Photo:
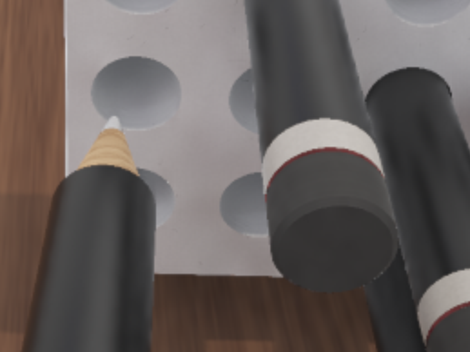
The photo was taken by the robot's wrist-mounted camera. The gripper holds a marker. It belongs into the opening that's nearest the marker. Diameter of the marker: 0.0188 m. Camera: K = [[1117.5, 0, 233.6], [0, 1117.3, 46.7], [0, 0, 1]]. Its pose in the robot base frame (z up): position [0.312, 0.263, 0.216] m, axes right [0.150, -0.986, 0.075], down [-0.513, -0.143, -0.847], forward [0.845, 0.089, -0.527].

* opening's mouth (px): [136, 94]
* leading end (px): [114, 120]
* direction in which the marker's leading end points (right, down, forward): [-0.04, -0.40, 0.92]
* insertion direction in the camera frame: [-0.05, -0.53, 0.85]
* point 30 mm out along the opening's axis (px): [132, 180]
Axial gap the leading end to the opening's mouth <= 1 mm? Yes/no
no
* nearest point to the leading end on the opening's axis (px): [134, 132]
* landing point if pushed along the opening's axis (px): [117, 82]
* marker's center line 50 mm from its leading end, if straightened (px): [100, 292]
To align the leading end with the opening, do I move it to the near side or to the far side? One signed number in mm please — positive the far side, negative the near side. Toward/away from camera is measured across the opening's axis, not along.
3
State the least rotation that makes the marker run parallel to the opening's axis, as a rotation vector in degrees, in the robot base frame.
[2, -8, 1]
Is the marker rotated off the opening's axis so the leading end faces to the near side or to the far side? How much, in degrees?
far side, 9°
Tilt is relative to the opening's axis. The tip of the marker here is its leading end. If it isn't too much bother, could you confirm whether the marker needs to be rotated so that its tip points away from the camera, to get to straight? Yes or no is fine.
No
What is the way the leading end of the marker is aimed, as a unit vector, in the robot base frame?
[0.97, 0.18, -0.15]
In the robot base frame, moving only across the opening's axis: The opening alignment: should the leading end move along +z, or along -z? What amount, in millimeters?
-z, 3 mm
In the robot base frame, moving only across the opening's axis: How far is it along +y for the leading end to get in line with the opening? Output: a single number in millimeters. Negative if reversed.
-4
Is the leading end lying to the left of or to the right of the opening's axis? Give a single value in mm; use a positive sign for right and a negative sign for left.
-4
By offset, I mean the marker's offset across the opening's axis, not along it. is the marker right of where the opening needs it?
no
